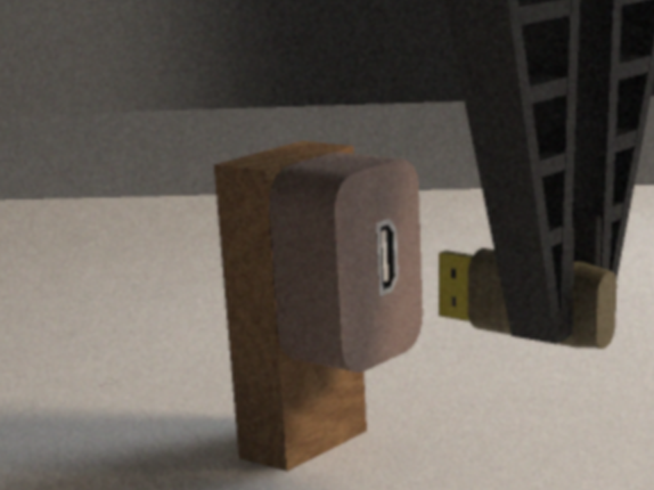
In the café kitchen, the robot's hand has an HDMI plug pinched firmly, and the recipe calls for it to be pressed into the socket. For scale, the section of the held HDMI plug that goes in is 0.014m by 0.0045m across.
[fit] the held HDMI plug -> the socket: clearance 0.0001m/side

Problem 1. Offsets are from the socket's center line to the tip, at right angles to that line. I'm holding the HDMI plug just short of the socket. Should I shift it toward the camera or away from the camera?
I should shift it toward the camera.
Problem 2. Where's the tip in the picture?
(443, 282)
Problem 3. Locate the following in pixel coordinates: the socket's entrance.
(387, 256)
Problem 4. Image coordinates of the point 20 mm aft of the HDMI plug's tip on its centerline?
(522, 295)
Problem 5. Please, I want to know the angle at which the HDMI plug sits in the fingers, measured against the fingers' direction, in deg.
91
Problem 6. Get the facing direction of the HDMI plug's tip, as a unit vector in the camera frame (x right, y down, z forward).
[-0.79, -0.22, 0.58]
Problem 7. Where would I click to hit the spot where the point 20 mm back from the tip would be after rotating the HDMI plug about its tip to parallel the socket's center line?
(522, 294)
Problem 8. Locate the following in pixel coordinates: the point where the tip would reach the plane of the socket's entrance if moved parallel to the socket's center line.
(388, 273)
